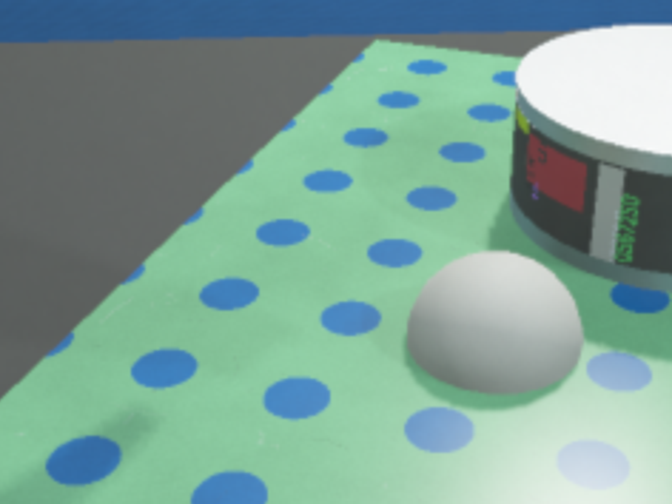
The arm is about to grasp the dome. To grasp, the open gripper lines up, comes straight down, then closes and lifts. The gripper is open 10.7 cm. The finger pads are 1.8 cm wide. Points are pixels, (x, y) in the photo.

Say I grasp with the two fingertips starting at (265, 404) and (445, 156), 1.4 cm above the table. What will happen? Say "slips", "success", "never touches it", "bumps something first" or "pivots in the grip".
never touches it
